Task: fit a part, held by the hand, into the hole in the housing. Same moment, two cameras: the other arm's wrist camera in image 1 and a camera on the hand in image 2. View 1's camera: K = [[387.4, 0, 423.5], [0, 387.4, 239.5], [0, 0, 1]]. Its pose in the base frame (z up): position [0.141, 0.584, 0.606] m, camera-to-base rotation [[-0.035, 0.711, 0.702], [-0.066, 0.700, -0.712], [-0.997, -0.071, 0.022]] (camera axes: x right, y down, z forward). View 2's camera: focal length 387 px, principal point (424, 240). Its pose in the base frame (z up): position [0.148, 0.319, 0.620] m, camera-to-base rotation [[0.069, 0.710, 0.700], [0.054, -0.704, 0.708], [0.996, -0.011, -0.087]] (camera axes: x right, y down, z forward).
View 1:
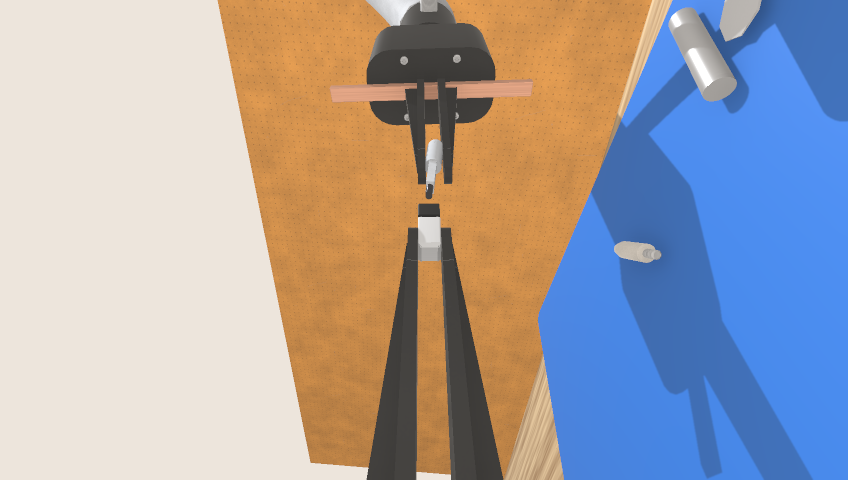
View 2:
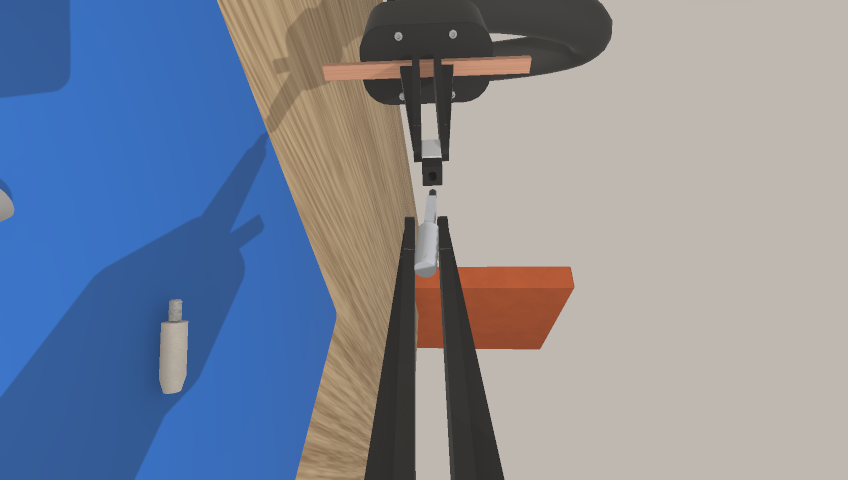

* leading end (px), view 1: (428, 195)
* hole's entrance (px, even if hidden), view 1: (428, 212)
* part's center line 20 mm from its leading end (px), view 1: (432, 170)
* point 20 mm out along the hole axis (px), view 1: (428, 184)
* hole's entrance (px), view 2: (432, 176)
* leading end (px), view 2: (432, 193)
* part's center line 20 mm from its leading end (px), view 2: (429, 225)
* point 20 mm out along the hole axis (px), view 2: (434, 205)
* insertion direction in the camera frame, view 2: [-0.02, -0.70, 0.71]
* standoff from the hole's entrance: 11.8 mm
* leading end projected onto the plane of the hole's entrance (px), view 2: (432, 176)
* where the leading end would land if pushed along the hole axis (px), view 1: (429, 212)

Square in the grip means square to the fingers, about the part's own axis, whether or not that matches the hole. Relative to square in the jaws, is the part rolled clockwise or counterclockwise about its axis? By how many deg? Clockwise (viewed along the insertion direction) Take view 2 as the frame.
Can't tell exactly from this view: probably between 17° clockwise and 12° counterclockwise. I'd look again from closer, or from another side.

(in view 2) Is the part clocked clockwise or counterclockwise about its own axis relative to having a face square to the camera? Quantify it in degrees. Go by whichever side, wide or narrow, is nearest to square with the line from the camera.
Hard to tell from this view: somewhere between 10° clockwise and 19° counterclockwise. I'd look again from closer, or from another side.

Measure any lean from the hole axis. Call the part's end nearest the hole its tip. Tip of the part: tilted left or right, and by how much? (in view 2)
Right by 6°

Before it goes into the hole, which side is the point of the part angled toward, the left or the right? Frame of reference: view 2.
It's angled toward the right.

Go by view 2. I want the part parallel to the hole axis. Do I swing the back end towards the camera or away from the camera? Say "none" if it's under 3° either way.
none

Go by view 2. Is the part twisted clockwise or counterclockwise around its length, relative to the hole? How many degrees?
Can't tell exactly from this view: somewhere between 6° clockwise and 23° counterclockwise. A closer look or another angle would help.
